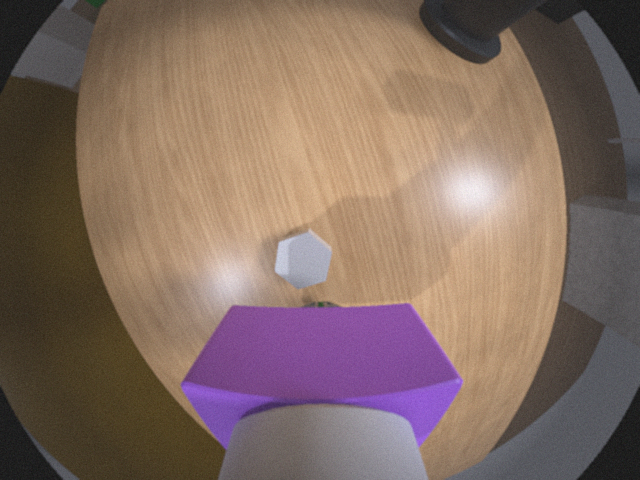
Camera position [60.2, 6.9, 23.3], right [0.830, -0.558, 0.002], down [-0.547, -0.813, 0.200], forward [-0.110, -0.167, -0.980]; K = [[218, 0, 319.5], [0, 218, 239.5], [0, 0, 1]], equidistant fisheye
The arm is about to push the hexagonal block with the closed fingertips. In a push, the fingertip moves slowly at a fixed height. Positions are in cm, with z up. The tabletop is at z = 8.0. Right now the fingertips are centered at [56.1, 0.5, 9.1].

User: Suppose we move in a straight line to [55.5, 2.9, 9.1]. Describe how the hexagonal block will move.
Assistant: It slides, and turns clockwise by about 15° (seen from above).
